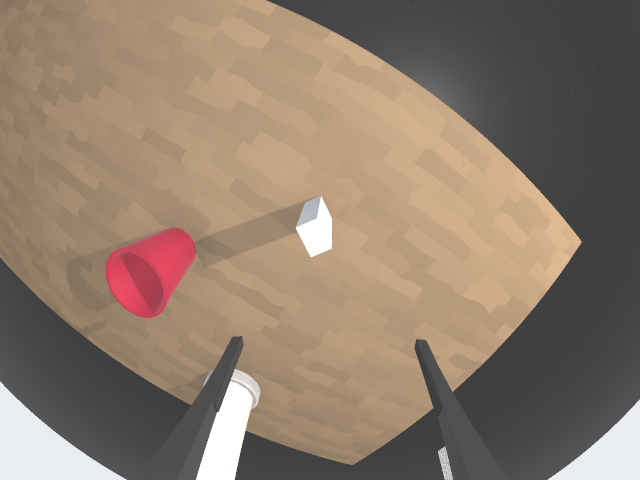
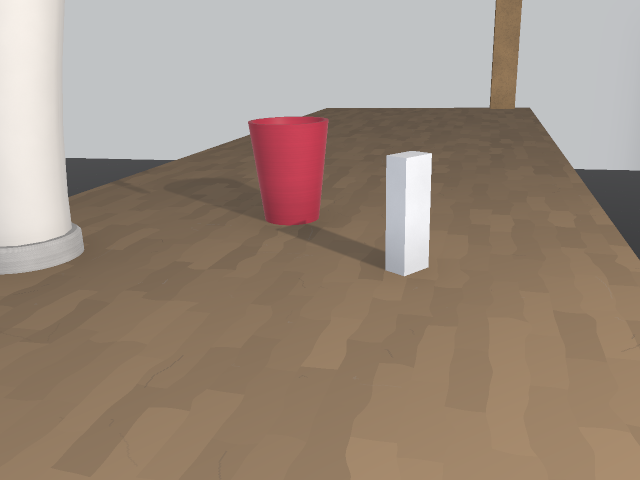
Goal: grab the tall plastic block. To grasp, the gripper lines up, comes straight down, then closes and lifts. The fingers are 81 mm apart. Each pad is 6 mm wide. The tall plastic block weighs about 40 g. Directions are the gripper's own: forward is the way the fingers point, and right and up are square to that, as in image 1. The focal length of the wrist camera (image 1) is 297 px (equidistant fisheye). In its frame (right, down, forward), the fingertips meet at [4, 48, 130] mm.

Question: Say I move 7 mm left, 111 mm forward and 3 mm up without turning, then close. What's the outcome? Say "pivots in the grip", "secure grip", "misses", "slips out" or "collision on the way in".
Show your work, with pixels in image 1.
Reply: Open fingertips: [271, 247] and [373, 248]
Their height above the table: 91 mm
Way in: clear.
Between the pads: nothing. They close 4 mm short of it.
Answer: misses

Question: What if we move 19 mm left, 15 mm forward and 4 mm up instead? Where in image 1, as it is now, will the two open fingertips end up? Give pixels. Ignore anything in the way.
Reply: [215, 314] and [373, 320]

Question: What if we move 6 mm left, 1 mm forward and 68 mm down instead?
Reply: [252, 419] and [384, 424]

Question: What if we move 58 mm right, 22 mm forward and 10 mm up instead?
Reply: [363, 302] and [502, 298]

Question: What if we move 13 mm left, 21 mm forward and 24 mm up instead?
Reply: [223, 274] and [386, 278]

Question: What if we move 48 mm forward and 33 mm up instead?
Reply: [259, 239] and [402, 241]

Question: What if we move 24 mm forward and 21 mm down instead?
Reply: [258, 342] and [399, 345]

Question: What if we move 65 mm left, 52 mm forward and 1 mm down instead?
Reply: [174, 283] and [291, 289]

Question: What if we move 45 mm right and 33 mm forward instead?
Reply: [337, 306] and [472, 303]
